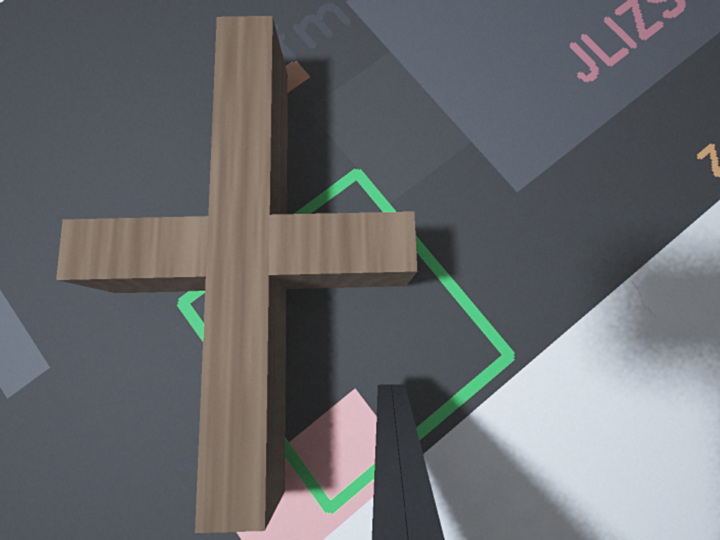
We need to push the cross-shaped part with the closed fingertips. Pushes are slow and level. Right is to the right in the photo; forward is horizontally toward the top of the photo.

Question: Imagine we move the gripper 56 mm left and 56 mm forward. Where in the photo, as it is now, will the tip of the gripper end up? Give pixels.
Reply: [224, 223]

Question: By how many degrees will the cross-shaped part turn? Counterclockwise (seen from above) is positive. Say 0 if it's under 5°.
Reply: 0

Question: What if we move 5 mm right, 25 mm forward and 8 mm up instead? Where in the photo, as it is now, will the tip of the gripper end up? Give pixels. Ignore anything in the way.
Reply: [408, 310]
